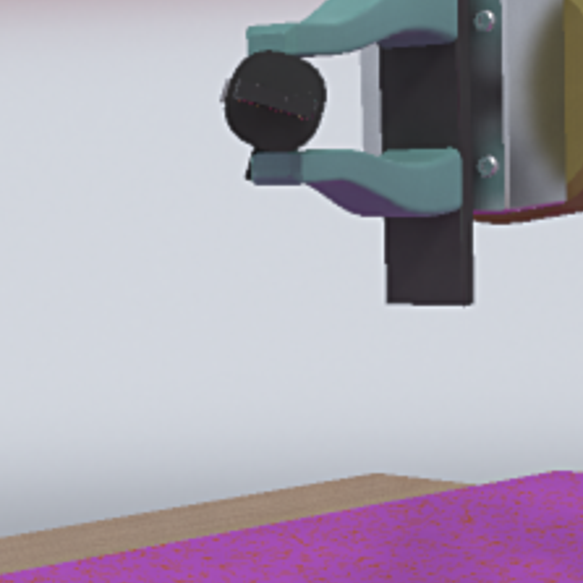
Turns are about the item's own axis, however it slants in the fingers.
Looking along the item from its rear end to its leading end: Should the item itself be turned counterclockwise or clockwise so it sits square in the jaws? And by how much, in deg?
19.0° clockwise
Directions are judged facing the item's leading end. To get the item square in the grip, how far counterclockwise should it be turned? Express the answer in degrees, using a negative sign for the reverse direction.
19.0
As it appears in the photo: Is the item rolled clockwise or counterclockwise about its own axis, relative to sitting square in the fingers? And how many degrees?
19.0° clockwise
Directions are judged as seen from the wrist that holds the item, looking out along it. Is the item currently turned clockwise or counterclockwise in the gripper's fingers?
counterclockwise
